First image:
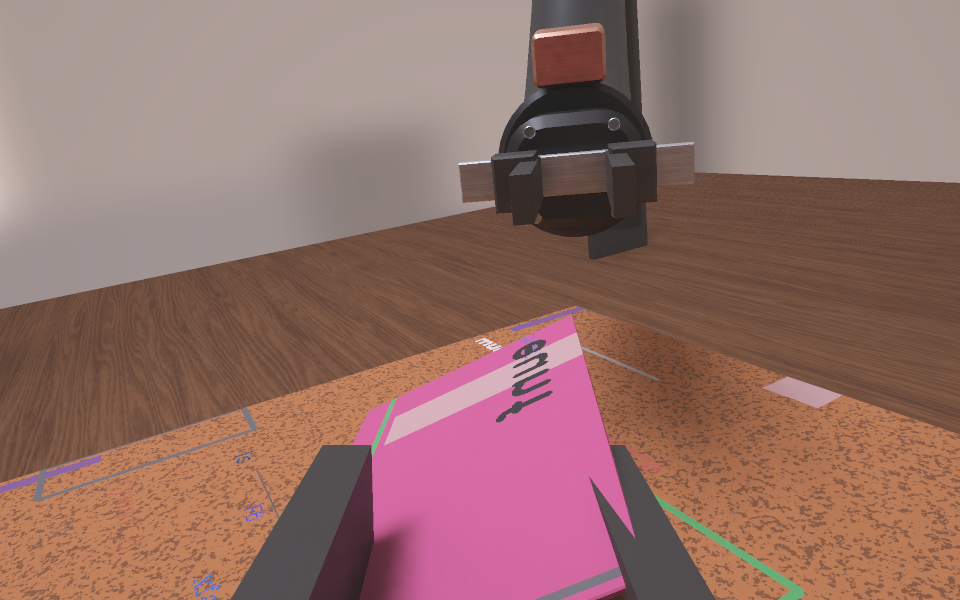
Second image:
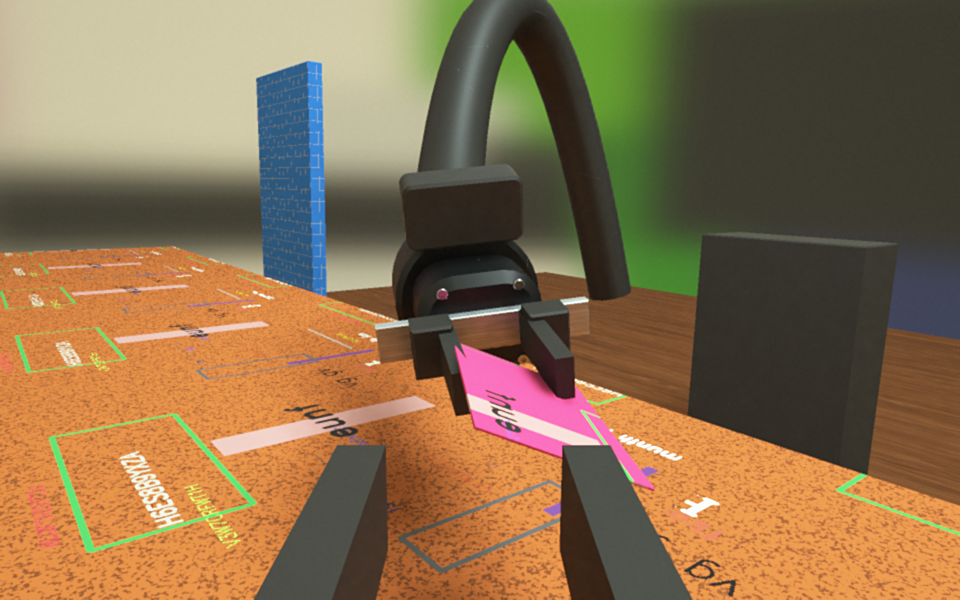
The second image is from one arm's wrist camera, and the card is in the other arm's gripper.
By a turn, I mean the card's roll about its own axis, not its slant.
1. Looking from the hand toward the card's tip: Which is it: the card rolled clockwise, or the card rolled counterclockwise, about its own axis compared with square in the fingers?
Counterclockwise
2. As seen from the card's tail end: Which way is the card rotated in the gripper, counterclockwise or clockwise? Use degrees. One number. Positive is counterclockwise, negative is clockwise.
28
